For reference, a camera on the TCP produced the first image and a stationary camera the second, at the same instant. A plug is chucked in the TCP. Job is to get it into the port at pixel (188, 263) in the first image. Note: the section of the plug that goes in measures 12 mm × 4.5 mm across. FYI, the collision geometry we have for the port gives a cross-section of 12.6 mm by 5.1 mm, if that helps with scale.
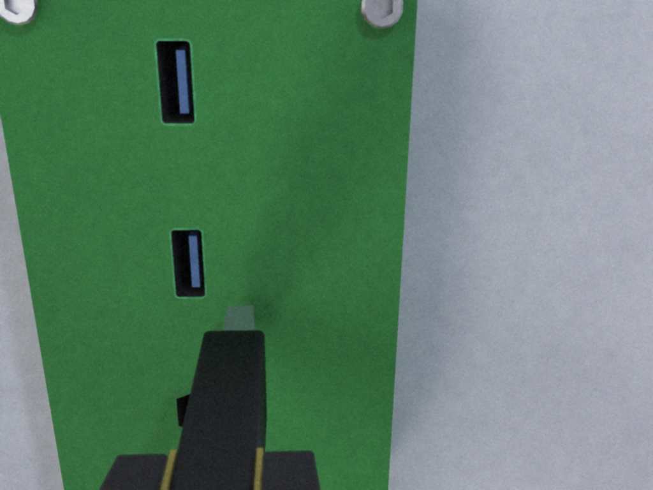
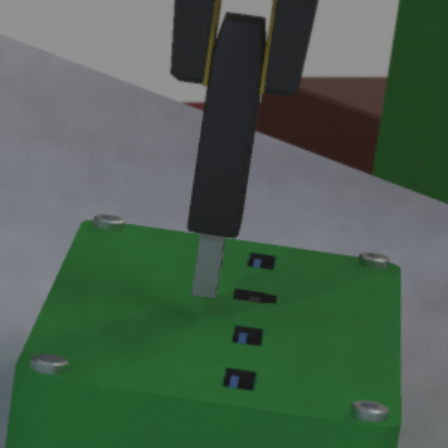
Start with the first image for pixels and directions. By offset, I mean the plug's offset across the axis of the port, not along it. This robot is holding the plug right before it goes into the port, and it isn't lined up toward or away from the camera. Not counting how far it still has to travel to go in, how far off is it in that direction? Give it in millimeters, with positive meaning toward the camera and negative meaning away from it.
-9.3 mm
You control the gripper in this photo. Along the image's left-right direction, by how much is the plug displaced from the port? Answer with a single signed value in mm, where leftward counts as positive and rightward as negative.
-11.6 mm
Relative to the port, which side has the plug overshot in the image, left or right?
Right
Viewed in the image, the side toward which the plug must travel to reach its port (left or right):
Left
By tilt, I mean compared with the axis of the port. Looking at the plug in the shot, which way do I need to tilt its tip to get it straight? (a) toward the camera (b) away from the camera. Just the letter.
b
